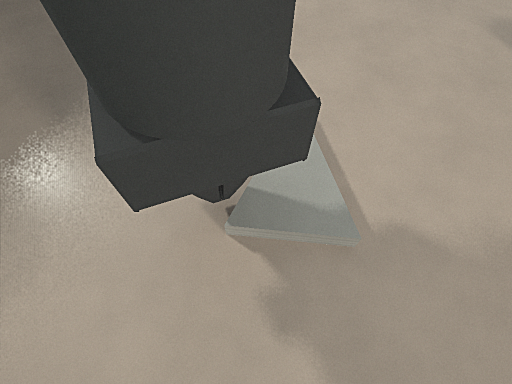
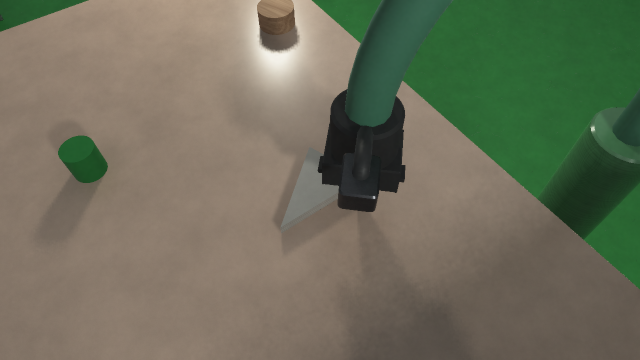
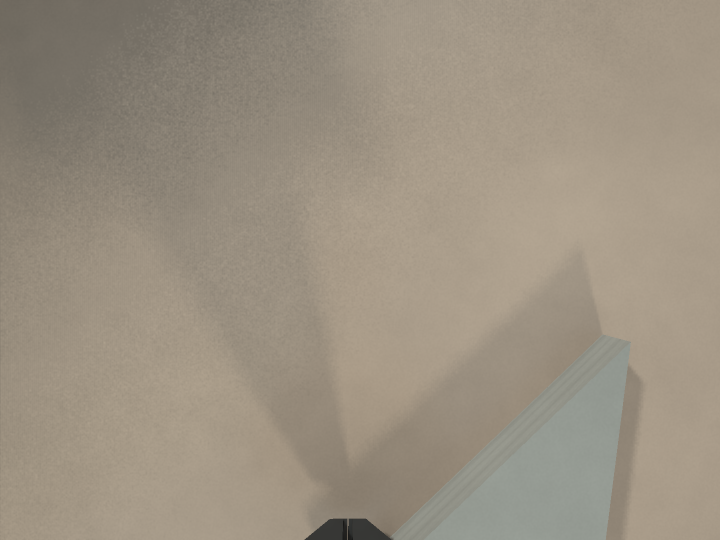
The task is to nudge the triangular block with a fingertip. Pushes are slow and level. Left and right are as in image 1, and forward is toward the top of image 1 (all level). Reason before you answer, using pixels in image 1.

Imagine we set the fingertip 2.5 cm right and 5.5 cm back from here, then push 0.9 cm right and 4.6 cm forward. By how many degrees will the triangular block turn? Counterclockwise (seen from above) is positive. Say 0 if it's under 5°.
Center of mass: [293, 184]
Path: [260, 285] to [273, 209]
Looking along the push, its line passes 1.0 cm left of the center of mass.
Pushing on the left turns it clockwise.
Answer: -6
